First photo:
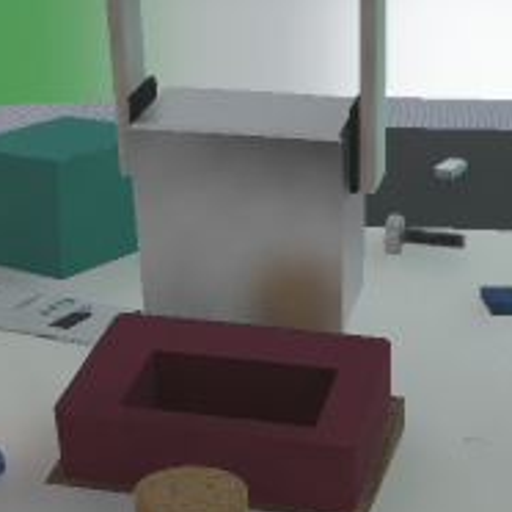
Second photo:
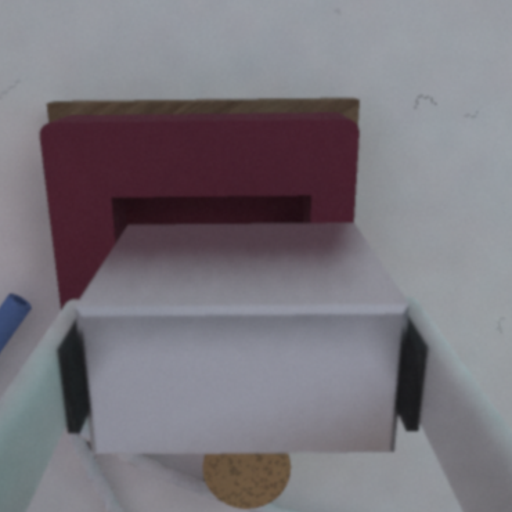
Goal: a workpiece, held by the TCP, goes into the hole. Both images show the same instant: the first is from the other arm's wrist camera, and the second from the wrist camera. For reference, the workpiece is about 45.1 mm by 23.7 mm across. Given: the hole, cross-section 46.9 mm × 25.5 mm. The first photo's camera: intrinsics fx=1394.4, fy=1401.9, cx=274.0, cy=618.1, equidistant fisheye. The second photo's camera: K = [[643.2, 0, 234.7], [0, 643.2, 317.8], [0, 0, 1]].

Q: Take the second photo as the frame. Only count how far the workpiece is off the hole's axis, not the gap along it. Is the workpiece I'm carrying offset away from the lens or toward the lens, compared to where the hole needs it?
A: It's offset toward the lens.
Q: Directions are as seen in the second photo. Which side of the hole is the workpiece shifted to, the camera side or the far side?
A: The camera side, 1.0 mm.
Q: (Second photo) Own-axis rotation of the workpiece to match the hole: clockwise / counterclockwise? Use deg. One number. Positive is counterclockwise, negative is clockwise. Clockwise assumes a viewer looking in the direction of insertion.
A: 0
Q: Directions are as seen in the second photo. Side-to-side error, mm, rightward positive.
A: 6.9 mm
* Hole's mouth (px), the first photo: [230, 386]
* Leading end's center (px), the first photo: [255, 301]
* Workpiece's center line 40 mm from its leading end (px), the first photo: [249, 137]
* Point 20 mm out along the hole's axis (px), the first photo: [226, 312]
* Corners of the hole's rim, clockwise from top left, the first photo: [152, 349], [338, 369], [315, 428], [118, 405]
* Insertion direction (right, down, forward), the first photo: [0.03, 0.74, 0.67]
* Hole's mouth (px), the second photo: [212, 248]
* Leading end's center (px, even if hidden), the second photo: [241, 278]
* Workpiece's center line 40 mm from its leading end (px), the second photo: [242, 365]
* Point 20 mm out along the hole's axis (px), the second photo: [208, 275]
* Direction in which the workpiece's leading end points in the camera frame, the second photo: [0.01, -0.38, 0.92]
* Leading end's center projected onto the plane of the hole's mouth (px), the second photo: [241, 247]
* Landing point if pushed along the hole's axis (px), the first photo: [259, 388]
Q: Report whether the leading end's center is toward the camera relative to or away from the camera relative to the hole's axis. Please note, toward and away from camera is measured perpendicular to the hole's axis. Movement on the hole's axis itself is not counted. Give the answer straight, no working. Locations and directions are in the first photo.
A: Toward
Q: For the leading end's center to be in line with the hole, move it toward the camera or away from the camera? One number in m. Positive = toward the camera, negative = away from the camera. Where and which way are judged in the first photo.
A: -0.0016
